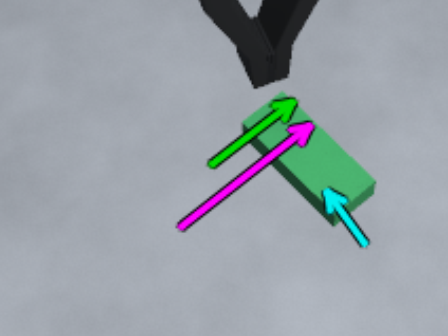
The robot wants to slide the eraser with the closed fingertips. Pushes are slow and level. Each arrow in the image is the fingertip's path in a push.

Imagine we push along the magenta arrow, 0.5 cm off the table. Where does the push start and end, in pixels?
From (181, 226) to (309, 126)

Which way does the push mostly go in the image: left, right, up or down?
right

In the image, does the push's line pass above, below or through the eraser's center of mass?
Above it

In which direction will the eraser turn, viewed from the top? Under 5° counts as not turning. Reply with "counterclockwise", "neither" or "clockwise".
clockwise
